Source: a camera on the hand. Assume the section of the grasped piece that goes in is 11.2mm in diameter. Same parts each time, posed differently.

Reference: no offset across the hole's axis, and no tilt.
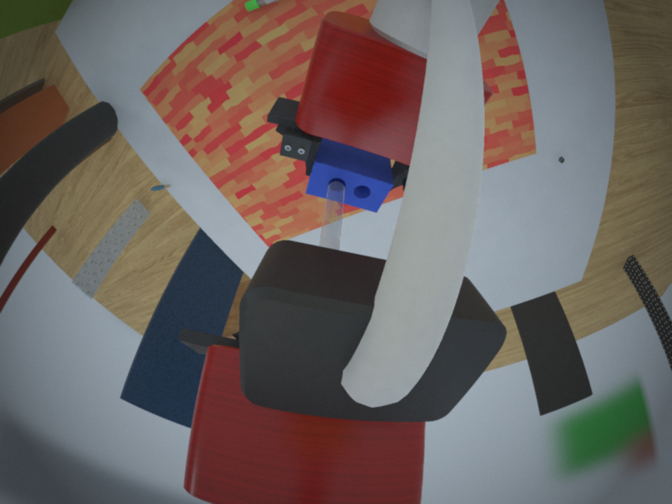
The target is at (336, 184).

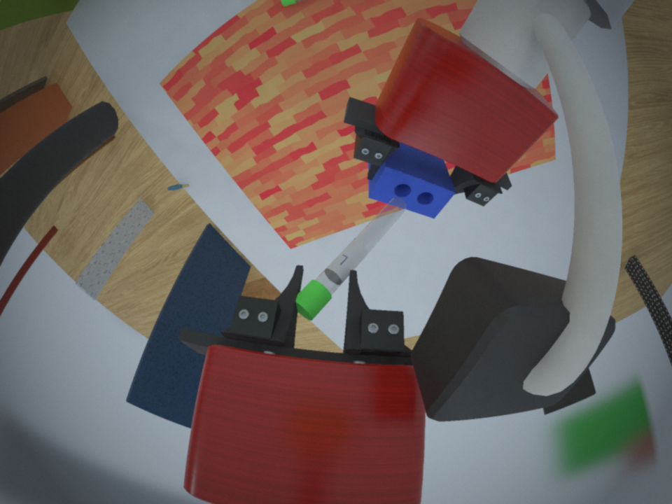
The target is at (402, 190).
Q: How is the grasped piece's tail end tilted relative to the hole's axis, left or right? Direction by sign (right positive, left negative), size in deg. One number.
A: -32

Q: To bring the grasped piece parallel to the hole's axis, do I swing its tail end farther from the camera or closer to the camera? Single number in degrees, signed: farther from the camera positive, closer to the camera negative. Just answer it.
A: 11

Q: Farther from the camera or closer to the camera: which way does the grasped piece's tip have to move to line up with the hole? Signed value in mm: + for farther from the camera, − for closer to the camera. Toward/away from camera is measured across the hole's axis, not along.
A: -1

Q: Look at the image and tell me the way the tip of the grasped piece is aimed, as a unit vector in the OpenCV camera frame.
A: [0.61, -0.63, 0.47]

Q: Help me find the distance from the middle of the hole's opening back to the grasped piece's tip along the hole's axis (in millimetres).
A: 12

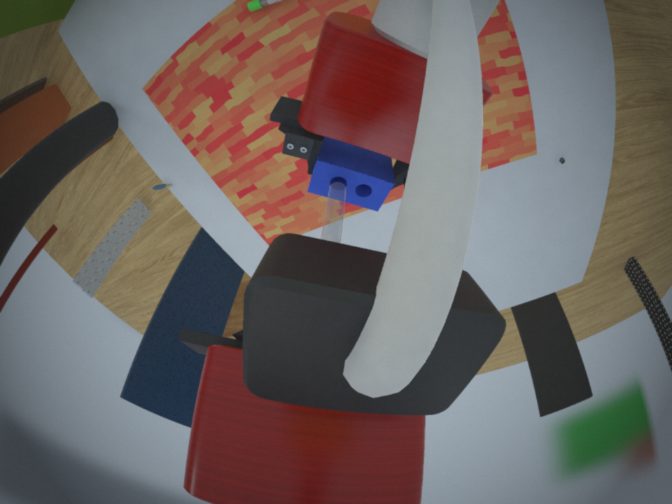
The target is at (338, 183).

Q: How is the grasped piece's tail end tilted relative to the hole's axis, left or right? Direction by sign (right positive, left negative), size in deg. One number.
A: 0

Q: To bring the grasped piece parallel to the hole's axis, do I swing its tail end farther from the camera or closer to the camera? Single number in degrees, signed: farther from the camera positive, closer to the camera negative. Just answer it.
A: 0

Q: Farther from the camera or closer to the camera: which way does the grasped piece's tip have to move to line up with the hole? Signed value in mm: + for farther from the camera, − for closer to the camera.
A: 0

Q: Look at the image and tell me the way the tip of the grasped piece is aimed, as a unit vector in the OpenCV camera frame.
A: [0.09, -0.80, 0.59]

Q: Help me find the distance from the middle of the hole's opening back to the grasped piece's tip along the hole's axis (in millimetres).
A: 5

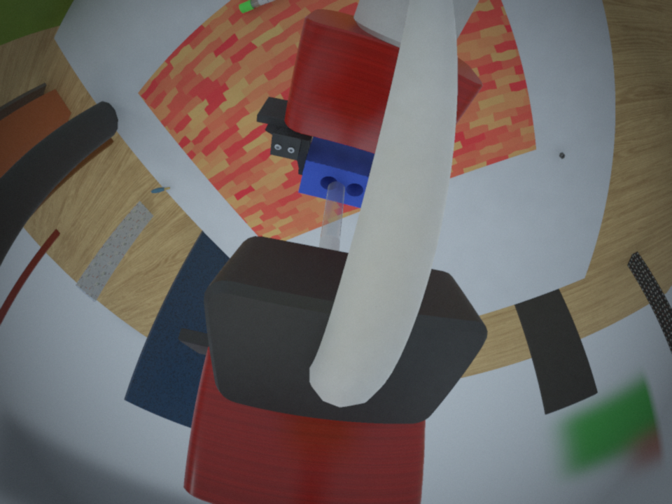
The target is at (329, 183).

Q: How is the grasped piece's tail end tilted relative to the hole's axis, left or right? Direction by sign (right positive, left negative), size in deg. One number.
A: 0

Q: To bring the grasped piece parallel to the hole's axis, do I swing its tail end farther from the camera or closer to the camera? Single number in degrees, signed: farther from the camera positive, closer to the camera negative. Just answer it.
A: 0

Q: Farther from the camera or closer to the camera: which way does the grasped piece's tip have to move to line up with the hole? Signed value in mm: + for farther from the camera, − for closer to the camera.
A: -1

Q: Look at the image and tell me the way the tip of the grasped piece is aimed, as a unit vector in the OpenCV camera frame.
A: [0.08, -0.81, 0.58]

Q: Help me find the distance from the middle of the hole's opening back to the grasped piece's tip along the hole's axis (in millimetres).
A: 2

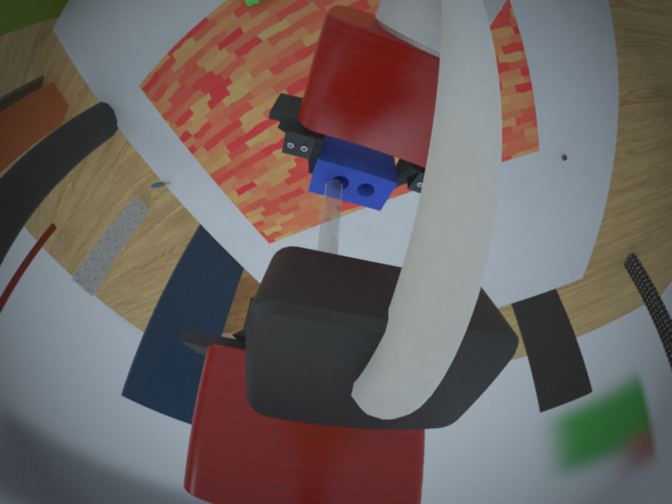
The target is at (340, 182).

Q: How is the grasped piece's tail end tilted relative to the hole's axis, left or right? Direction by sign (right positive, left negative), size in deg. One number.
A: 1

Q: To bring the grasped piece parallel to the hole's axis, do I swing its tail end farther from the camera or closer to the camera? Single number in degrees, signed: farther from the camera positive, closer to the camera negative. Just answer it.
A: -1

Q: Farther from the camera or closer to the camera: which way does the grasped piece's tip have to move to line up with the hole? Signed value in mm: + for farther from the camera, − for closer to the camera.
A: -2

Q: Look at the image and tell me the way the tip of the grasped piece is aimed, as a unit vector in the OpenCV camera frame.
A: [0.06, -0.83, 0.56]

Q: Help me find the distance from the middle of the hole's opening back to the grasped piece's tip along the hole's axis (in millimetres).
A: 1

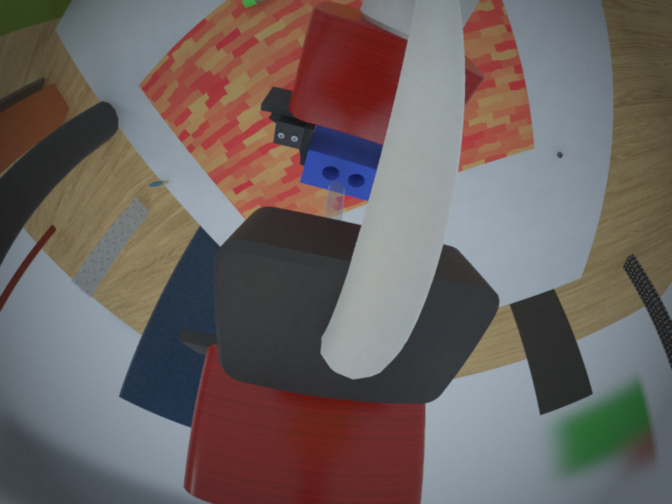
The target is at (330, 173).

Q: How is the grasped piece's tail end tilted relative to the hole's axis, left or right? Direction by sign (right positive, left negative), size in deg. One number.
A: 0

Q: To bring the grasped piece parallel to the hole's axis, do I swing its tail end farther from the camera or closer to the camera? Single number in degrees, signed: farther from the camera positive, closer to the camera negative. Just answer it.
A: 0

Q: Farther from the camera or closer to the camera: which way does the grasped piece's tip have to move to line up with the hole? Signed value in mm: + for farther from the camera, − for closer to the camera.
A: -5

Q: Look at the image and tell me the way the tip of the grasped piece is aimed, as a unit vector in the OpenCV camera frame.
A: [0.08, -0.81, 0.58]

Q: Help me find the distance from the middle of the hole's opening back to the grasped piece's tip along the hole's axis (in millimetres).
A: 8
